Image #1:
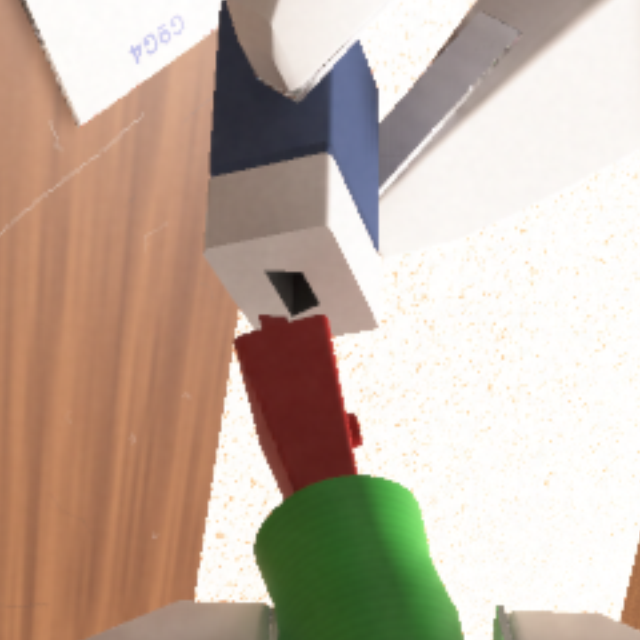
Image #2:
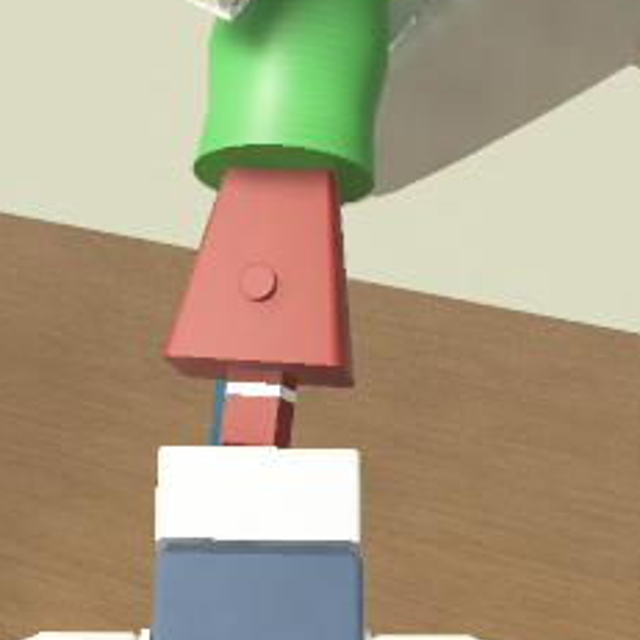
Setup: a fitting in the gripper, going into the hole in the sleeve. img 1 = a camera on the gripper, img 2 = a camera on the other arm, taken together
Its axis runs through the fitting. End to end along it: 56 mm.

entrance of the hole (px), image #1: (294, 291)
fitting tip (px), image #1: (276, 335)
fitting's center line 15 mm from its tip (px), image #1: (325, 495)
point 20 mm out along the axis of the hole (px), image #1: (287, 543)
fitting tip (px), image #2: (250, 446)
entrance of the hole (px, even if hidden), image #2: (257, 479)
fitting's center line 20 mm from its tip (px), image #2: (285, 156)
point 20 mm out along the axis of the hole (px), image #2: (261, 223)
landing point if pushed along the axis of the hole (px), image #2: (249, 489)
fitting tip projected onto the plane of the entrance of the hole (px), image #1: (277, 299)
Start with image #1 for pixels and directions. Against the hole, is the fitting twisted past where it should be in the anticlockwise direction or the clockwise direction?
clockwise
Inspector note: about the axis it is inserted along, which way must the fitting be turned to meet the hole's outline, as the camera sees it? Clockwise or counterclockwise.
counterclockwise
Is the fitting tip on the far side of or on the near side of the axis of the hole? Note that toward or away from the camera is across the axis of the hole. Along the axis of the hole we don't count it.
far side
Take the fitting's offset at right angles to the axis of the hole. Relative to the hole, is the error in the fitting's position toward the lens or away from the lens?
Away from the lens
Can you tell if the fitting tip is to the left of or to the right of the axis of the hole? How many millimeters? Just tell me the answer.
1.2 mm left
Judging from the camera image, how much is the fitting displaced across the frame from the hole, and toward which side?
1.2 mm toward the left
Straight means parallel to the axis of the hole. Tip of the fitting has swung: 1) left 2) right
1
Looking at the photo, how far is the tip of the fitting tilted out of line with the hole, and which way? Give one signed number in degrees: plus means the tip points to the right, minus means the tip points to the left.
-14.1°
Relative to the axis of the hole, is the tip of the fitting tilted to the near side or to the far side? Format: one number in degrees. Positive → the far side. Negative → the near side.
+12.2
